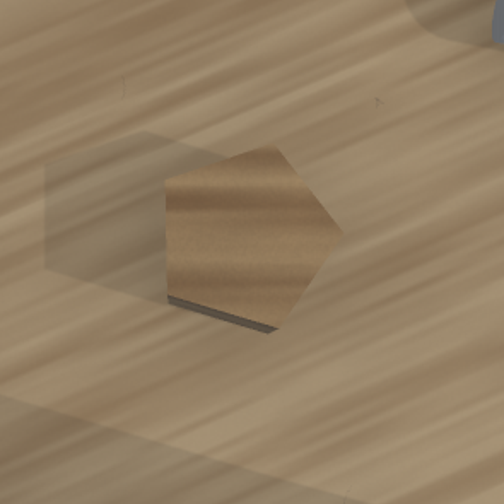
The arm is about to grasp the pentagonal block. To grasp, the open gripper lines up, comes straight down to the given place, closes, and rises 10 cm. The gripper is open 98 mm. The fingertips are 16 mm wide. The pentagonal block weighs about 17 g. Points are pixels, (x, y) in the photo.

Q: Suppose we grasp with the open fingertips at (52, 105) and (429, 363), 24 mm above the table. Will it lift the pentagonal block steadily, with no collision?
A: Yes
